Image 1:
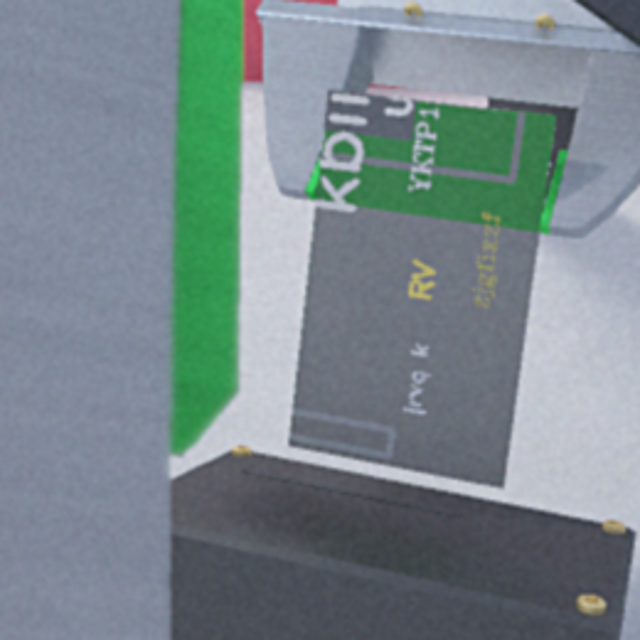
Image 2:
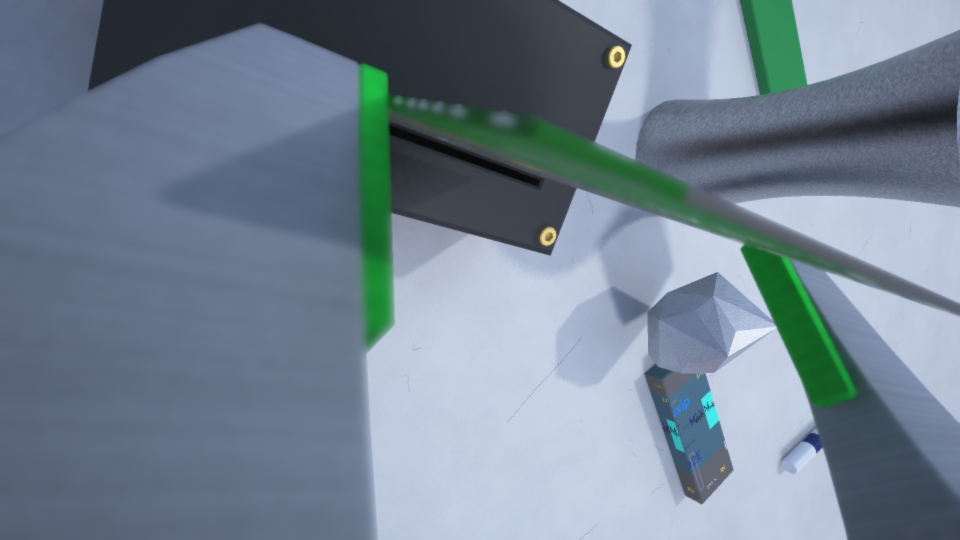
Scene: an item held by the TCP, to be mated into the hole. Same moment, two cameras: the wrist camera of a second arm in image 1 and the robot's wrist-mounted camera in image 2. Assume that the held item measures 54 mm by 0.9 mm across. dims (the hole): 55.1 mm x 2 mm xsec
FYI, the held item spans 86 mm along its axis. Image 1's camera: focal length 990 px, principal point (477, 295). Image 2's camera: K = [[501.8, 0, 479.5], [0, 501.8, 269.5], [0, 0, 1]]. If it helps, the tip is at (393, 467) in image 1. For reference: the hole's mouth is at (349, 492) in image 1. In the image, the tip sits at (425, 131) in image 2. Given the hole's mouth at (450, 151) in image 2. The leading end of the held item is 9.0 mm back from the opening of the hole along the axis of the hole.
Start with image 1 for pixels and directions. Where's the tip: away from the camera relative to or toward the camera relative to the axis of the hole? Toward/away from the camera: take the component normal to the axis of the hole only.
Toward

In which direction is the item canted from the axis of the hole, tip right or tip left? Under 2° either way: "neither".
neither

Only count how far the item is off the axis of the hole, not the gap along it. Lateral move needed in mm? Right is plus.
-9.6 mm

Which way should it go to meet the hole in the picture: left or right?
Left
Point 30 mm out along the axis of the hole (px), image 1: (364, 371)
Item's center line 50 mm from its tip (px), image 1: (419, 258)
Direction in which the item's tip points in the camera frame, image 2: [-0.42, -0.33, 0.84]
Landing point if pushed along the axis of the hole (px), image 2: (411, 127)
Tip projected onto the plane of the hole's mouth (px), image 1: (389, 503)

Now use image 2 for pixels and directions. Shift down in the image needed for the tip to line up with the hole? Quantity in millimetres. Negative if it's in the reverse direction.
+2.4

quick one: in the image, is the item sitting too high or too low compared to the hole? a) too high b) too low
a
